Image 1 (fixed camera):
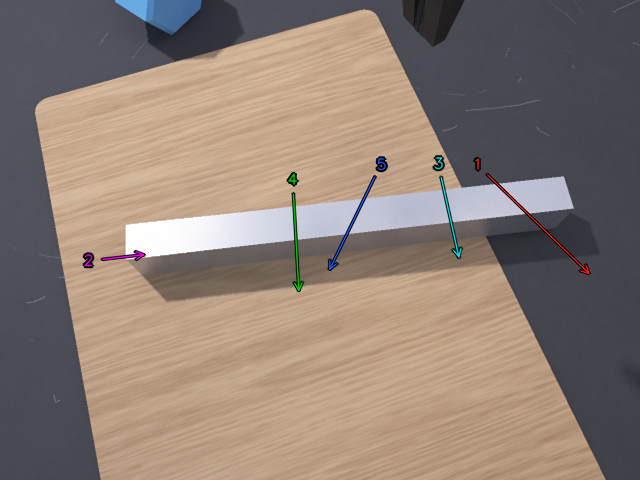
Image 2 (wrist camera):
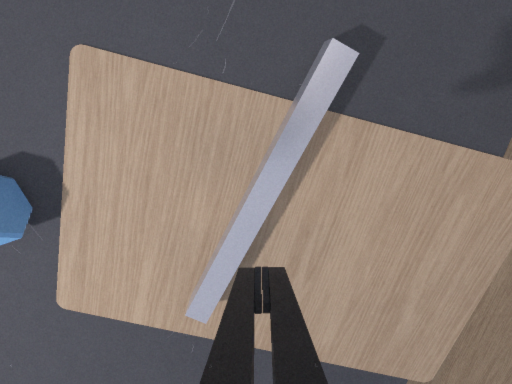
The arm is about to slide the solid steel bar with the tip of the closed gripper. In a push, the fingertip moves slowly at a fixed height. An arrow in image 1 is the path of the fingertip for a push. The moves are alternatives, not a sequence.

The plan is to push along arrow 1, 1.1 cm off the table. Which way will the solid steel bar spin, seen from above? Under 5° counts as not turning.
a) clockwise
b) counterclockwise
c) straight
a

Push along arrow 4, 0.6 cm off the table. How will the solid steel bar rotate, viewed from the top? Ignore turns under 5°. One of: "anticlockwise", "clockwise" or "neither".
anticlockwise
